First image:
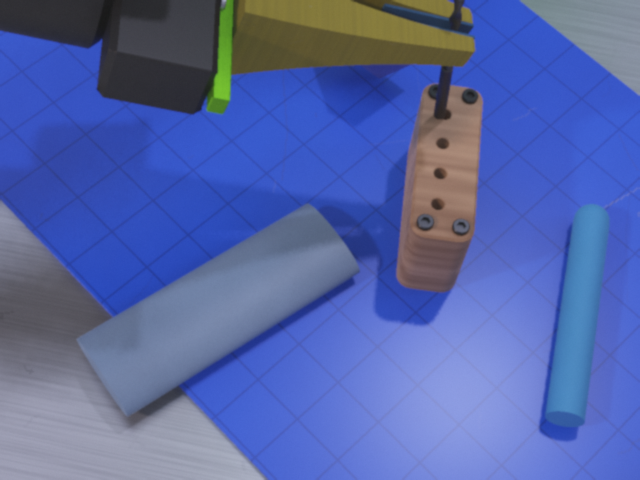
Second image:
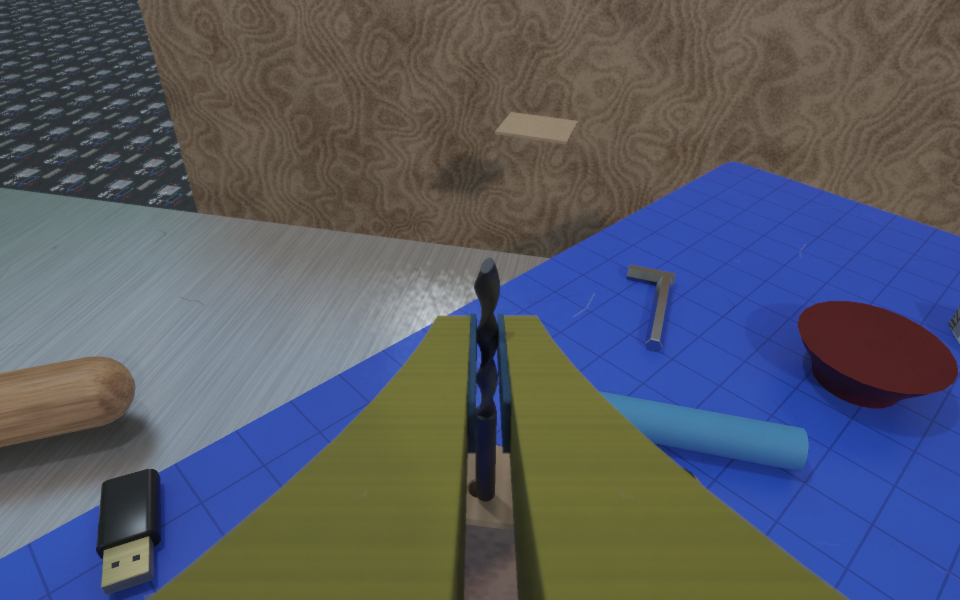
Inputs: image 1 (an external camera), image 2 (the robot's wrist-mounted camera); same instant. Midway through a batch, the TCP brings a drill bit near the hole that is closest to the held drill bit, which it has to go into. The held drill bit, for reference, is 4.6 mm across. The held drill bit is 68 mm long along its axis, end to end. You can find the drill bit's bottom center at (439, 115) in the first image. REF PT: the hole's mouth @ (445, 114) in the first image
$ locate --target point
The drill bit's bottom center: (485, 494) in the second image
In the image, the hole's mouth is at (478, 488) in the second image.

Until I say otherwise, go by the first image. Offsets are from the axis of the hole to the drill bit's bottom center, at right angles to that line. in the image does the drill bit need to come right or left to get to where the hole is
right

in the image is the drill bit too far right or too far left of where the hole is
too far left

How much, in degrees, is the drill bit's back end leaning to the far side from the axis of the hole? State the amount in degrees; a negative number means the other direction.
1

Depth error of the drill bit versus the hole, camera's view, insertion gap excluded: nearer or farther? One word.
nearer

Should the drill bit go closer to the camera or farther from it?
Farther
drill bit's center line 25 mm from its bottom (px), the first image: (445, 76)
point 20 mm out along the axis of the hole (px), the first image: (453, 84)
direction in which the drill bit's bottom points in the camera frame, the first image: [-0.01, 0.50, 0.87]
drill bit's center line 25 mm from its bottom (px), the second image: (485, 428)
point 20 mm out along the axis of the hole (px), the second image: (480, 433)
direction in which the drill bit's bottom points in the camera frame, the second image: [0.00, 0.77, 0.64]
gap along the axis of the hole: 1.2 mm
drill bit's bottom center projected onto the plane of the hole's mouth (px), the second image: (485, 497)
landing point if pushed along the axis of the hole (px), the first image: (438, 117)

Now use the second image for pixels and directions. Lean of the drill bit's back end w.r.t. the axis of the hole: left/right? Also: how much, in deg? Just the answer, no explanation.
1° left

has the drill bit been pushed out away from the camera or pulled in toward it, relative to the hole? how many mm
pulled in toward the camera, 2.5 mm

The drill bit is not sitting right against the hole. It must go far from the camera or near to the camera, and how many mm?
Far from the camera, by 2.5 mm.

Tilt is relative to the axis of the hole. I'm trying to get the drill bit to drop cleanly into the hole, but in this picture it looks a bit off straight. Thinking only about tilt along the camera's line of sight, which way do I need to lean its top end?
Away from the camera

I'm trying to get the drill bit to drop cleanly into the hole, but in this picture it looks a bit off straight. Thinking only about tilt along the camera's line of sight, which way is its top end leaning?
Toward the camera

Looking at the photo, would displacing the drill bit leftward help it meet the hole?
Yes
